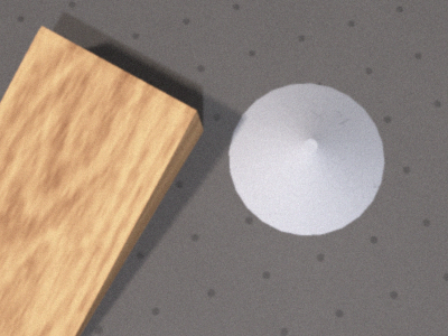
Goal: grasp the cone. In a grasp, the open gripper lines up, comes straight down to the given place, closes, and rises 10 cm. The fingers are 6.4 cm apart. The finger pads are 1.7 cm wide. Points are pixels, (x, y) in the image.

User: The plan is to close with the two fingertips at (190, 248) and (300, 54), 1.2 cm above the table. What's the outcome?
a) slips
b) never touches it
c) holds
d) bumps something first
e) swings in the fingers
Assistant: b
